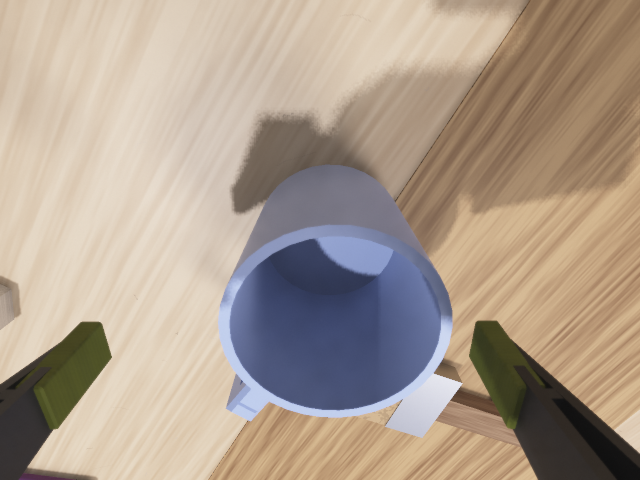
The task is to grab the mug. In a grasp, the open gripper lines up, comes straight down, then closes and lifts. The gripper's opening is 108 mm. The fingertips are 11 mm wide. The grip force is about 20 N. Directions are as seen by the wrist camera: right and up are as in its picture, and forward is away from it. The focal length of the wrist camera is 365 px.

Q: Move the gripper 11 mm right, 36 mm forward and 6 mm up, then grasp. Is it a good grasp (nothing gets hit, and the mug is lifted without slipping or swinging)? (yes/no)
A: yes
